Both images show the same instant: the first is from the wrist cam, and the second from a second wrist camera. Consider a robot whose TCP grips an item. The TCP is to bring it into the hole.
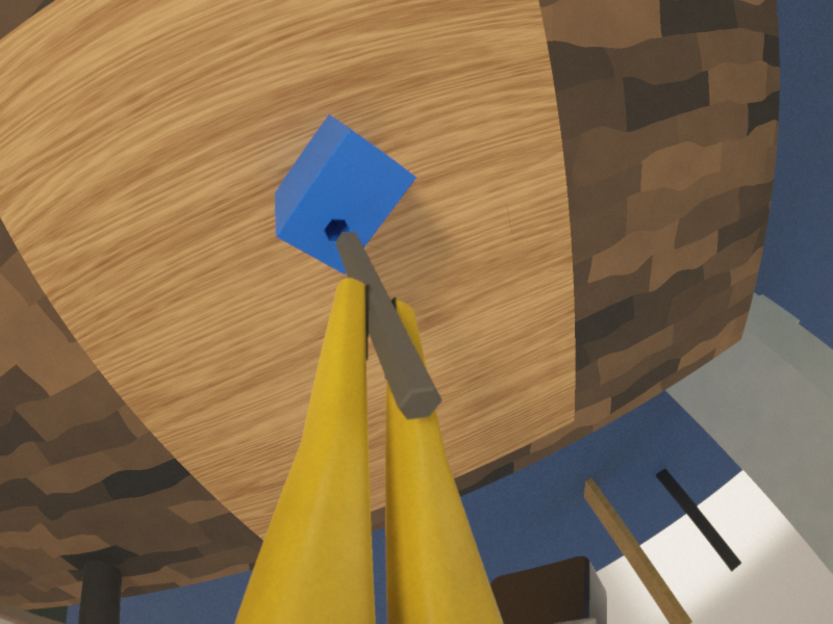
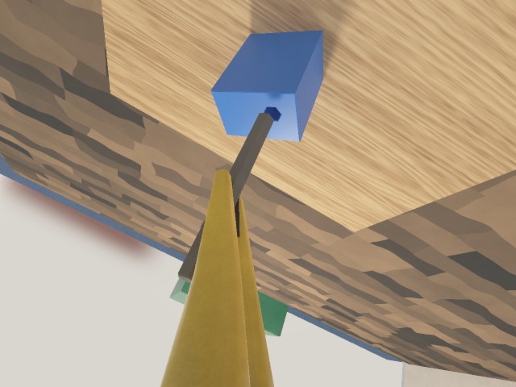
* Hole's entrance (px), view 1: [337, 230]
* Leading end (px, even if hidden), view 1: [348, 241]
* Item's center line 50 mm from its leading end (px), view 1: [382, 319]
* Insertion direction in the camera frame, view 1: [-0.30, -0.51, 0.81]
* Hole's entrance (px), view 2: [272, 114]
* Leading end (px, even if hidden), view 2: [265, 118]
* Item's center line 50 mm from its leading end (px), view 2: [224, 204]
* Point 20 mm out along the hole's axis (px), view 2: [258, 142]
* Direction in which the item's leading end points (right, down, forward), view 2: [0.34, -0.80, 0.50]
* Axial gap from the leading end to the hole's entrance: 7.2 mm
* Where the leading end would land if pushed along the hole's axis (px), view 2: [270, 109]
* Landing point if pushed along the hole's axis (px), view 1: [344, 234]

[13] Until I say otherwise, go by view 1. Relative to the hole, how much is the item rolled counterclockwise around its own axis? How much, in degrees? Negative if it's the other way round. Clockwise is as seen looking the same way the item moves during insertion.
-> 3.6

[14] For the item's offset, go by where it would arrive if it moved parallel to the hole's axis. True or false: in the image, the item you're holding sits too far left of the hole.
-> False

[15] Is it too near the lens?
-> No
